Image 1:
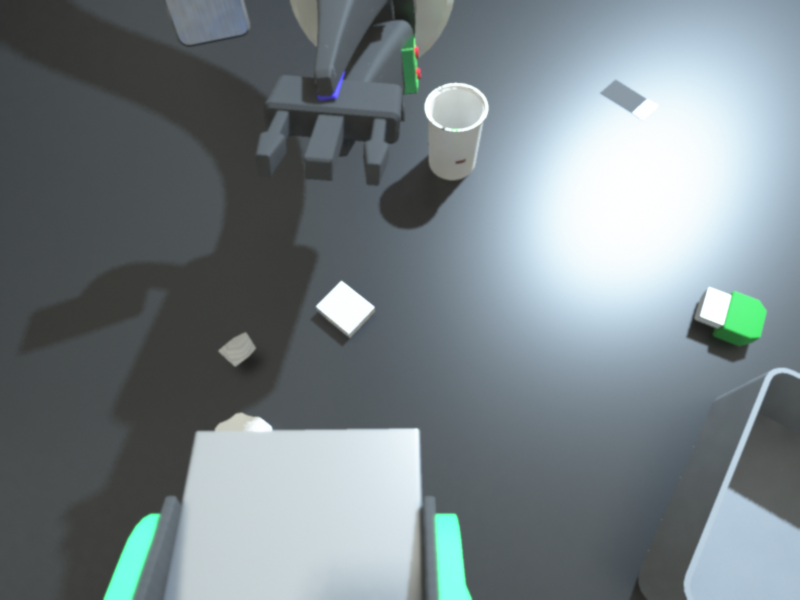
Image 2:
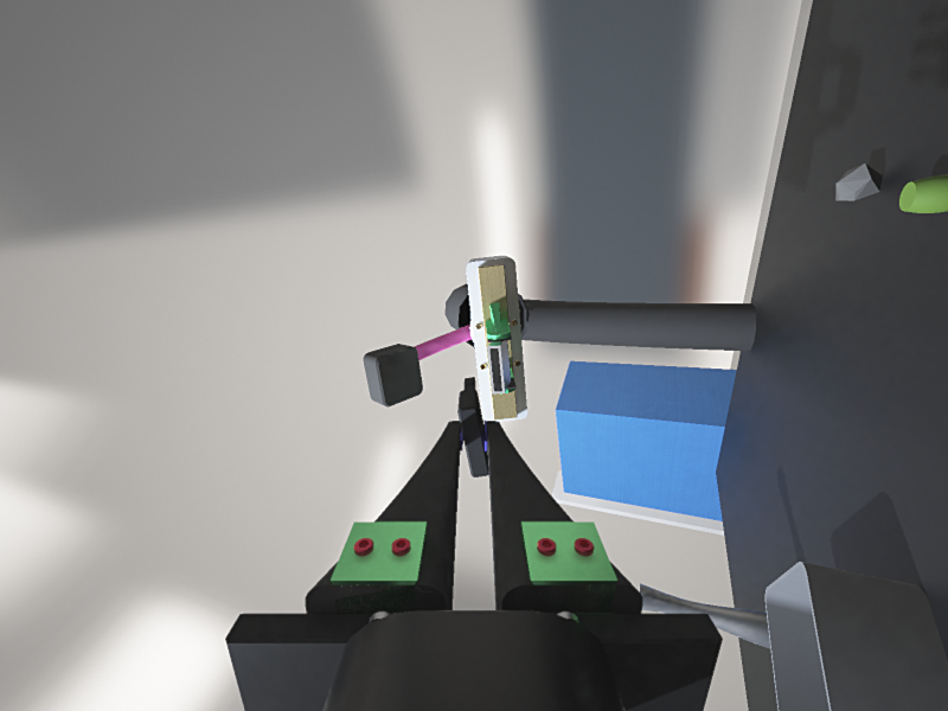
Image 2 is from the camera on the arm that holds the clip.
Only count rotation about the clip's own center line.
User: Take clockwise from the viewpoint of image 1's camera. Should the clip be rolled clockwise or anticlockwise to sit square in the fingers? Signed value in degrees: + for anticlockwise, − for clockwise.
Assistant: +10
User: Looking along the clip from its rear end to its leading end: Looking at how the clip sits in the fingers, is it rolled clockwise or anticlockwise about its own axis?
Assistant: Anticlockwise
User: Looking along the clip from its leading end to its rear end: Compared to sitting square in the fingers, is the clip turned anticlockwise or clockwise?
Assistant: Clockwise
